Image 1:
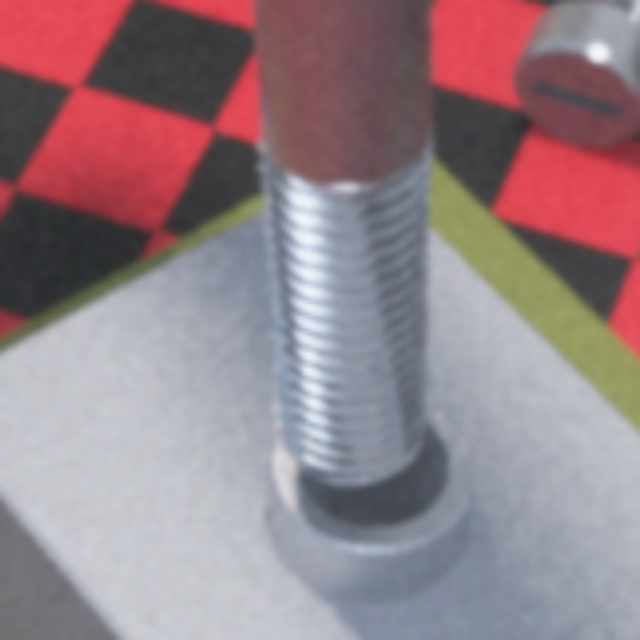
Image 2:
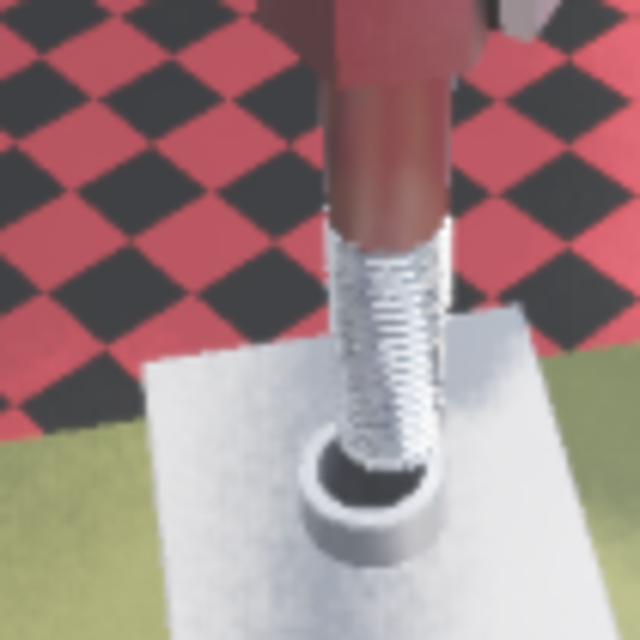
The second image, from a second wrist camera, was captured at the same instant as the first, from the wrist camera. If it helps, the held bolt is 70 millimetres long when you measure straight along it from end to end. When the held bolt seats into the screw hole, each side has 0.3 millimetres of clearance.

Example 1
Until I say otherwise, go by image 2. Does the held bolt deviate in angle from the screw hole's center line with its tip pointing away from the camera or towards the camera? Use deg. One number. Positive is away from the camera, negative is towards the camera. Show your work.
If it were straight, the held bolt would be seen about 39° from end-on
It's seen about 37° from end-on
Its top leans 39 - 37 = 2° towards the camera, so its tip points away from the camera
So: 2
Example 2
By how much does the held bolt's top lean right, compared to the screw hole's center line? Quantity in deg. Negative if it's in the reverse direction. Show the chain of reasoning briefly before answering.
Tip at x=388, y=430
50 mm back along its center line: x=386, y=86
If it were straight, that would be at x=357, y=74
The difference has a component of 26.9 px right
At about 11.41 px/mm, that's 26.9 / 11.41 = 2.4 mm
Its top leans asin(2.4 / 50) = 3° that way, so its tip points left
So: 3
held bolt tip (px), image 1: x=351, y=428
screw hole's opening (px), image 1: x=373, y=464
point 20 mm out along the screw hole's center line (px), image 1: x=387, y=312
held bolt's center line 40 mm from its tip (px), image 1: x=344, y=72
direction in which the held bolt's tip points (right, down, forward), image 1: [-0.01, 0.57, 0.82]
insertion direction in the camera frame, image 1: [-0.07, 0.57, 0.82]
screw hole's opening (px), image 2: x=371, y=466
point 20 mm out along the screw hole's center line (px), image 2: x=359, y=349
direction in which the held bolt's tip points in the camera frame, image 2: [-0.02, 0.60, 0.80]
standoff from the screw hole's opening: 6.4 mm
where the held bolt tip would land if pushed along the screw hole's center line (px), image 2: x=391, y=466
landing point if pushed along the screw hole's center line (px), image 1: x=348, y=474
